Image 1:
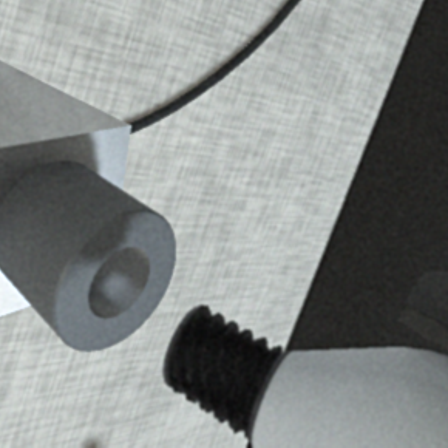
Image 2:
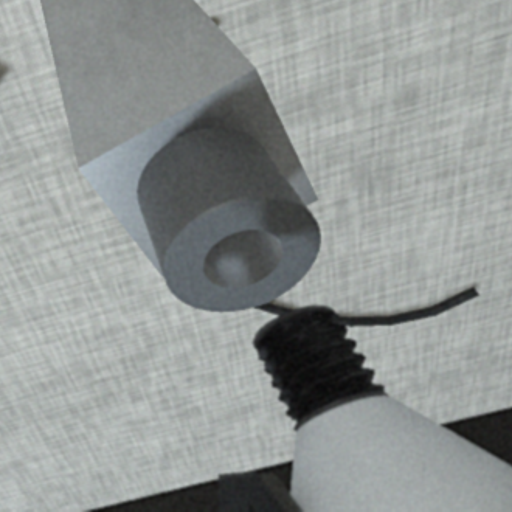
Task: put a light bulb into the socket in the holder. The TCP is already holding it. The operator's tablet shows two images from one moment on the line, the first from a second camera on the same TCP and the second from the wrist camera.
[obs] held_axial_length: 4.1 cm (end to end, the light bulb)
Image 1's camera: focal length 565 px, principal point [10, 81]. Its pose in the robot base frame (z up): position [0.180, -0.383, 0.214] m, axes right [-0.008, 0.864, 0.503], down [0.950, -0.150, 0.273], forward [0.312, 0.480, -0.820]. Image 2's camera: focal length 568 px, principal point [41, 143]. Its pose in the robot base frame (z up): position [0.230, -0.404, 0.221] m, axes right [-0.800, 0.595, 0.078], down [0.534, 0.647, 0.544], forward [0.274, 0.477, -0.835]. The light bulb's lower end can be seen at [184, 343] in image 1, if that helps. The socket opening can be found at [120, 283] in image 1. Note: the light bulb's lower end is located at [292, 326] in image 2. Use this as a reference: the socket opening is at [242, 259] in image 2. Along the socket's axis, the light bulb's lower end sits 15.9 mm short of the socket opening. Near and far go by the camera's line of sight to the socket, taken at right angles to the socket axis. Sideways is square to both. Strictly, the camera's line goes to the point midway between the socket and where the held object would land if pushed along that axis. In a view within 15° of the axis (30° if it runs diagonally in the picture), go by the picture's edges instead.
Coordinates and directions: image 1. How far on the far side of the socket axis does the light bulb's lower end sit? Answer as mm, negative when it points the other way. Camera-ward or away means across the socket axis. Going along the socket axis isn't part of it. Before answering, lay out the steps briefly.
Image 1: leading end at [184, 343], socket at [120, 283]
Image 2: leading end at [292, 326], socket at [242, 259]
Let g be the gap along the axis, d the offset away from image 1's camera, and s the offset downward in image 1
s ≈ 0.6 mm
In image 1 it looks 11.1 mm out along the axis: 0.82 g + 0.58 d = 11.1
In image 2 it looks 1.7 mm across the axis (right is positive): -0.65 d - 0.76 s = 1.7
Solving: g = 15.9 mm, d = -3.3 mm
So: -3.3
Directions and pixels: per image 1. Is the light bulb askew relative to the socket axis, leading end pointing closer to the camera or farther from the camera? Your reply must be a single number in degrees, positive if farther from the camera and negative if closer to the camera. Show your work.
If it were straight, the light bulb would be seen about 62° from end-on
It's seen about 72° from end-on
Its tail end leans 72 - 62 = 10° farther from the camera, so its leading end points closer to the camera
So: -10
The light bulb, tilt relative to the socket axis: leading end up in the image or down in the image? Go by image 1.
Down
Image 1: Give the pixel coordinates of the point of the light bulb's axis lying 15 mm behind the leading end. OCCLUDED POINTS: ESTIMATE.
[301, 415]
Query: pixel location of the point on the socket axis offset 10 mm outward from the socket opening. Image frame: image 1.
[165, 321]
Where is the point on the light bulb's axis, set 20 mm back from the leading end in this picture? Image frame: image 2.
[386, 493]
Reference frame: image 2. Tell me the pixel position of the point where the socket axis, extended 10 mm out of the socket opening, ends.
[268, 308]
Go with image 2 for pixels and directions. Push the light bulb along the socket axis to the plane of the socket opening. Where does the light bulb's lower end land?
[247, 244]
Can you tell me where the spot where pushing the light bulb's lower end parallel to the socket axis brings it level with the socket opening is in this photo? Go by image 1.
[108, 277]
